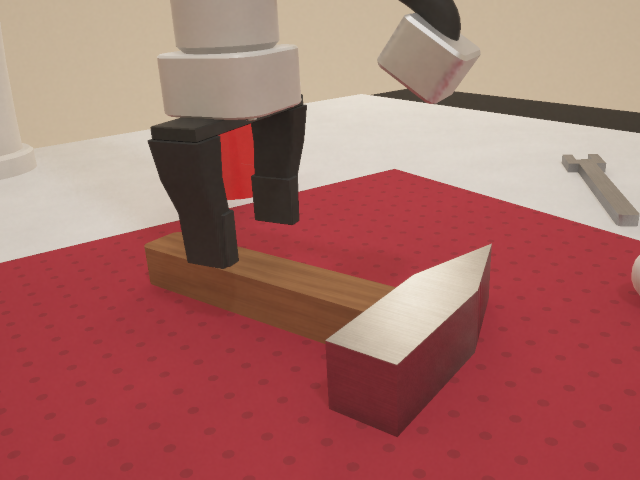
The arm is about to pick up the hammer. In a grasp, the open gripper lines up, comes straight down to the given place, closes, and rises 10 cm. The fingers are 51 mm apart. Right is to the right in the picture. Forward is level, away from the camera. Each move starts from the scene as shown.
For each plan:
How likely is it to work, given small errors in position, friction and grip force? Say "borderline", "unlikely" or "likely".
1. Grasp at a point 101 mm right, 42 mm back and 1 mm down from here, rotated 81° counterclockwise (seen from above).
unlikely
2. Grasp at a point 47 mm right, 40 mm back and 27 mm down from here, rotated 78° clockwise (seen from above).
unlikely
